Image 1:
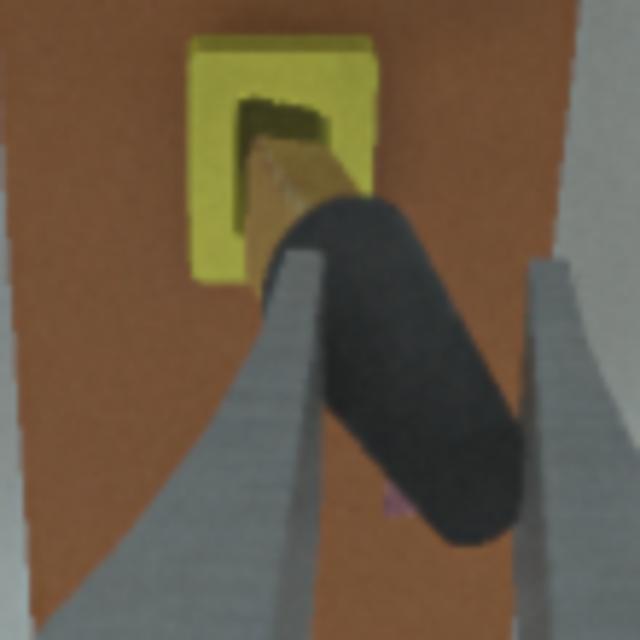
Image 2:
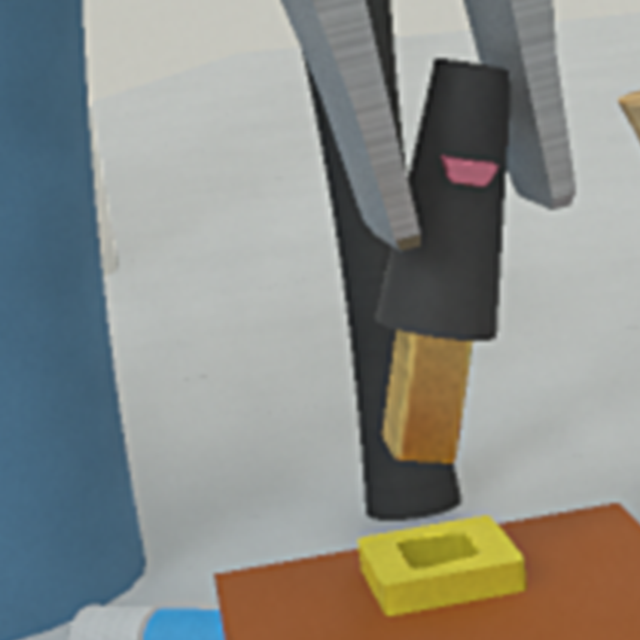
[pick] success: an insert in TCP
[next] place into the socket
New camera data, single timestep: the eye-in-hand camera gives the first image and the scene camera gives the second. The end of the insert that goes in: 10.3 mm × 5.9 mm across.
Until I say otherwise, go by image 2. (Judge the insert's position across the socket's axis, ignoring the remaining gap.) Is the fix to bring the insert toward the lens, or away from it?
Toward the lens, 2.0 mm.
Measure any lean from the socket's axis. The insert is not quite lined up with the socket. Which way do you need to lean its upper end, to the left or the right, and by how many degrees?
To the left, 16°
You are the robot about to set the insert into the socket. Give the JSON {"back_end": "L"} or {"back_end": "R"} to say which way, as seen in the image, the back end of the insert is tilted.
{"back_end": "R"}
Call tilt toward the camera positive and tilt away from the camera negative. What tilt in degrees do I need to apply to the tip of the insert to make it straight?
-2°
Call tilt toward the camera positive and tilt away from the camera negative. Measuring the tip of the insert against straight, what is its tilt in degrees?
+2°
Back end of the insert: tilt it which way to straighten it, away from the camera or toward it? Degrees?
Toward the camera, 2°
